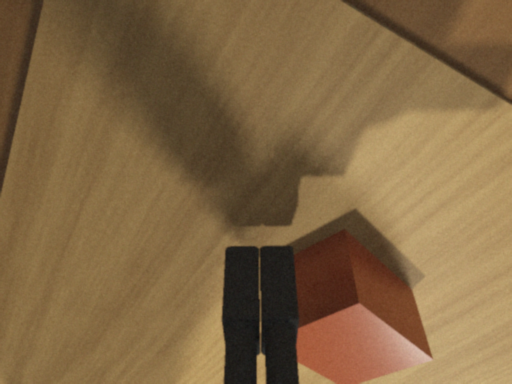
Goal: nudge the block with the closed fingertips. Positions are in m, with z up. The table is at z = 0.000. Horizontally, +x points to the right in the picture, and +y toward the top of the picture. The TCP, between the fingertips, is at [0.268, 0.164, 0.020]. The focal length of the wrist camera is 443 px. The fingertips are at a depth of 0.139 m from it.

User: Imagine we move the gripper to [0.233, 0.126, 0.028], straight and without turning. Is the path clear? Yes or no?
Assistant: Yes

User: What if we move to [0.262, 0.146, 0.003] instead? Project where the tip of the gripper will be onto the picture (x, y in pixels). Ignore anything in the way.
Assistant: [242, 257]
